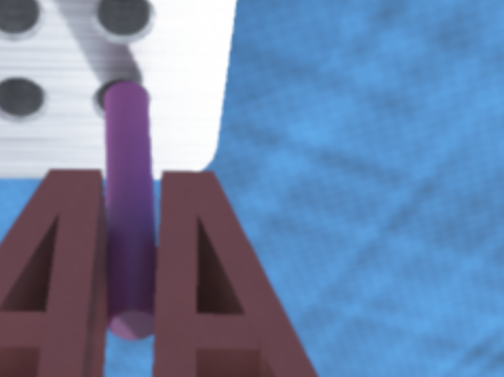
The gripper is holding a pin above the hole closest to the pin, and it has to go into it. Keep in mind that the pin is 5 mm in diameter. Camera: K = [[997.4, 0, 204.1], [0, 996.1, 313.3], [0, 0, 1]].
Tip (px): (126, 97)
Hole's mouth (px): (121, 102)
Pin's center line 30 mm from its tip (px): (133, 304)
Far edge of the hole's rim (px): (122, 121)
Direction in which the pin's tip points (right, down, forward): [-0.07, -0.78, 0.63]
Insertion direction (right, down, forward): [-0.08, -0.80, 0.59]
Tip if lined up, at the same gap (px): (122, 110)
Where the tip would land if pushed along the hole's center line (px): (126, 89)
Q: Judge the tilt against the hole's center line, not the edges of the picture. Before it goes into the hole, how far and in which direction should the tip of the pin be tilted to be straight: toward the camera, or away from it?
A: 2° toward the camera
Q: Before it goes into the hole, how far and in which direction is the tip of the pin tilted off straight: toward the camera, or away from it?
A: 2° away from the camera
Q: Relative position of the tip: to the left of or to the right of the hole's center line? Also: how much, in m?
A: Right, 0.0006 m
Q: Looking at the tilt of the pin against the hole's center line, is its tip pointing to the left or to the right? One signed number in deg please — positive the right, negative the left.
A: 1
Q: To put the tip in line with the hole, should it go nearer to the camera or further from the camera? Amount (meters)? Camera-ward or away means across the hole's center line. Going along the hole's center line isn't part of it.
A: Further, 0.0019 m
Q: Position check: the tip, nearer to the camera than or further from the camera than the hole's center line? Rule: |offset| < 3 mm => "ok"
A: ok
